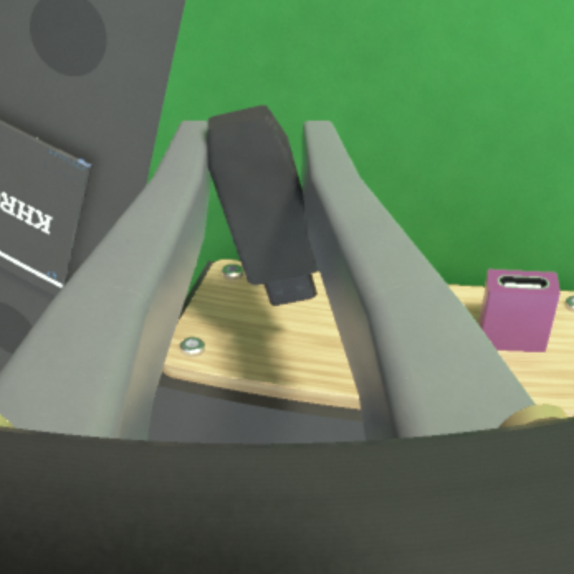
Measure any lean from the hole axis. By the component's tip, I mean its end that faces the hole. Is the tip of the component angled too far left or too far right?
Too far right
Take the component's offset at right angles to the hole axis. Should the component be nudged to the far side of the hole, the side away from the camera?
Yes
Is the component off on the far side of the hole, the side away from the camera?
No
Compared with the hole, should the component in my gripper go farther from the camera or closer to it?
It should go farther from the camera.
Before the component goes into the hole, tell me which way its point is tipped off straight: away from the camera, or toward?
Away
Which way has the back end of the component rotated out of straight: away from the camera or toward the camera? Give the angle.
Toward the camera, 9°
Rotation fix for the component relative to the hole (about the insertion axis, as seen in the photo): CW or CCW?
CW
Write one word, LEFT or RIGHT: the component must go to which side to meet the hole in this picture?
RIGHT
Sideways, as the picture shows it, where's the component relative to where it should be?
Too far left
